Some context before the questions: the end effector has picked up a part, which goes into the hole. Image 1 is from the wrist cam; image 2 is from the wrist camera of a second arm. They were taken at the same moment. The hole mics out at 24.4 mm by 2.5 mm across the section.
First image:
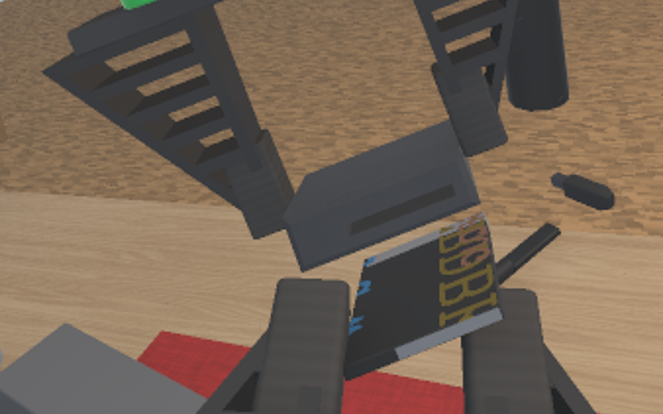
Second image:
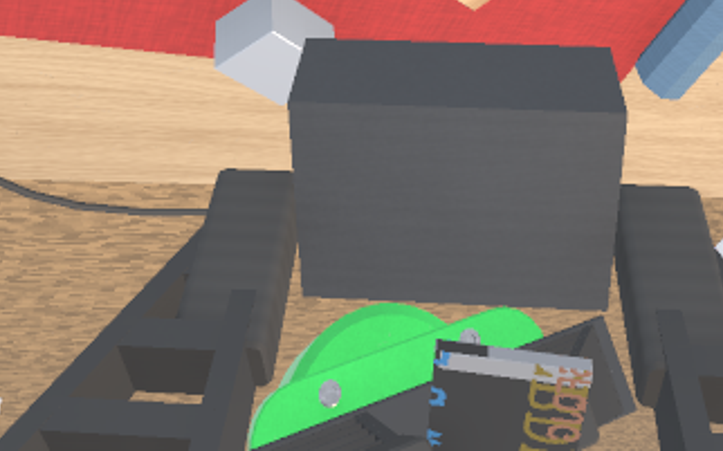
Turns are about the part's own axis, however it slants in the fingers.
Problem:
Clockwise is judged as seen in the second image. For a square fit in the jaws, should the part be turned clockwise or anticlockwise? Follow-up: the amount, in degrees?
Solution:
25.3 degrees anticlockwise
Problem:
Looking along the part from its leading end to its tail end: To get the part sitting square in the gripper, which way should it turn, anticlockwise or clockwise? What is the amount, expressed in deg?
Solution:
25.3 degrees anticlockwise
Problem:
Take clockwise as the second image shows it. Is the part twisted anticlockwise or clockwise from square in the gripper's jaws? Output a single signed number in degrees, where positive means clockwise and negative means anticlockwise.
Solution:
25.3
